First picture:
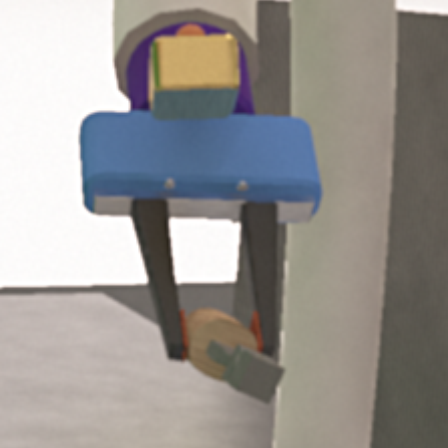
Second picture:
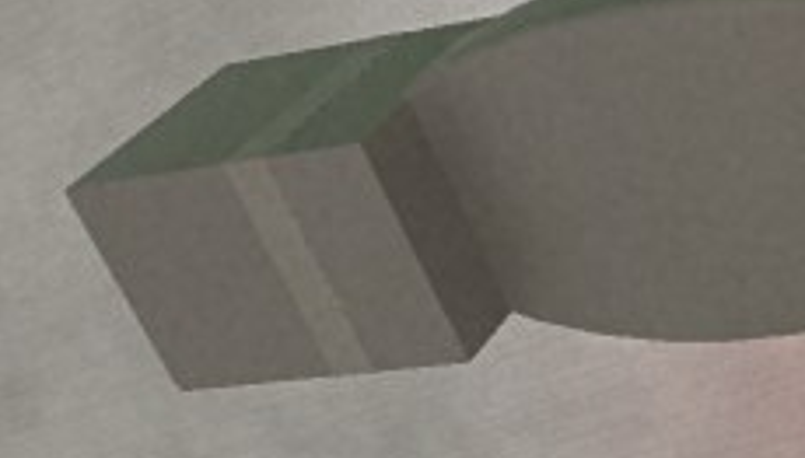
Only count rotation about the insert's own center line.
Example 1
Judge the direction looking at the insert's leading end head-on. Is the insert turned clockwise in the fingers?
yes
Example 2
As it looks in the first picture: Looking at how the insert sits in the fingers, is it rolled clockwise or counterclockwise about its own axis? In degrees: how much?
clockwise, 22°
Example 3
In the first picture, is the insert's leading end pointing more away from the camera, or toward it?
toward
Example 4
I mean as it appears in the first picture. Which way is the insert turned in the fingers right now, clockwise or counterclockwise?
clockwise
